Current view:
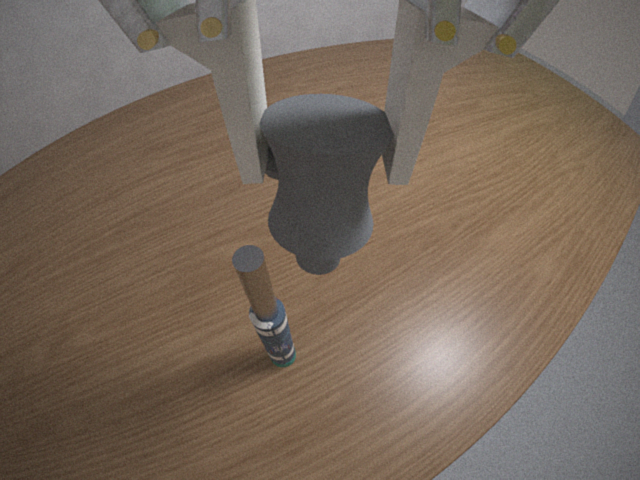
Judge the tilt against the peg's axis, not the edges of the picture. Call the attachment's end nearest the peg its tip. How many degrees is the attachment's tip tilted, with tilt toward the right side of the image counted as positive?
-4°
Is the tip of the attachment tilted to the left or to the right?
The tip is tilted to the left.
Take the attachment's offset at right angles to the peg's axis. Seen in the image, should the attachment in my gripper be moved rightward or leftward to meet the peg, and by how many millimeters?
Leftward, 29.1 mm
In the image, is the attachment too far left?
No
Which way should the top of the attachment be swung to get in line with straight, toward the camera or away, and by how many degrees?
Toward the camera, 4°
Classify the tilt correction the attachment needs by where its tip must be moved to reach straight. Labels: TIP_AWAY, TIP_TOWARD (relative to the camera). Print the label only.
TIP_AWAY
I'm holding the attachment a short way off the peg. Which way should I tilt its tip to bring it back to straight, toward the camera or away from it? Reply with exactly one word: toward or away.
away
